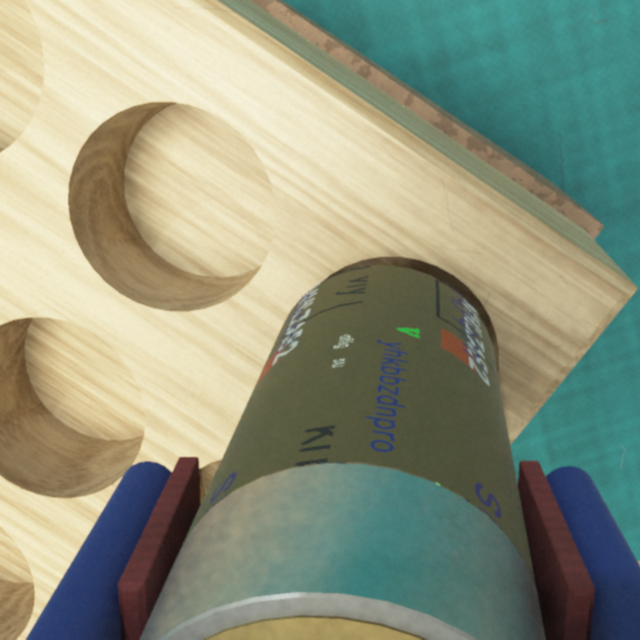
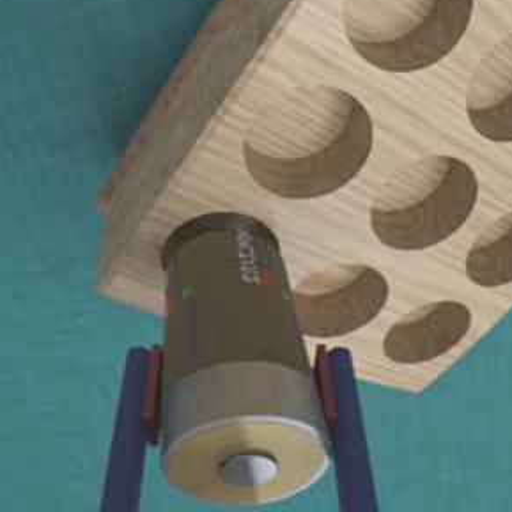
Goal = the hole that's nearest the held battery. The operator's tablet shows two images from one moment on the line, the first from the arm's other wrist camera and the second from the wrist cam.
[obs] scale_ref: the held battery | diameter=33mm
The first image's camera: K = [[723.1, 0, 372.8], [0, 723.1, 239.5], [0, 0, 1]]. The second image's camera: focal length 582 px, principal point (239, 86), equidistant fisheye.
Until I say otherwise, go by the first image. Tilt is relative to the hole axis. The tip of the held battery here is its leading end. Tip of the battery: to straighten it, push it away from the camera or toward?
Away
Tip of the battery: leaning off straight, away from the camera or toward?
Toward
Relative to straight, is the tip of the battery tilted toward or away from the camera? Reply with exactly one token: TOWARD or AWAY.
TOWARD
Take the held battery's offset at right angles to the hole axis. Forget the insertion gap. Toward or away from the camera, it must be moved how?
Away from the camera
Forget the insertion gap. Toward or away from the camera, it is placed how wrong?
Too much toward the camera
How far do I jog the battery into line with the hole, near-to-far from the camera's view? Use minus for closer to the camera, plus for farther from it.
+1 mm
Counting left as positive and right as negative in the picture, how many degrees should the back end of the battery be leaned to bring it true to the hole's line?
2°
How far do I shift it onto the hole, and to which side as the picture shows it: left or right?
1 mm to the right
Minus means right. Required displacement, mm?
-1 mm
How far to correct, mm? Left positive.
-1 mm
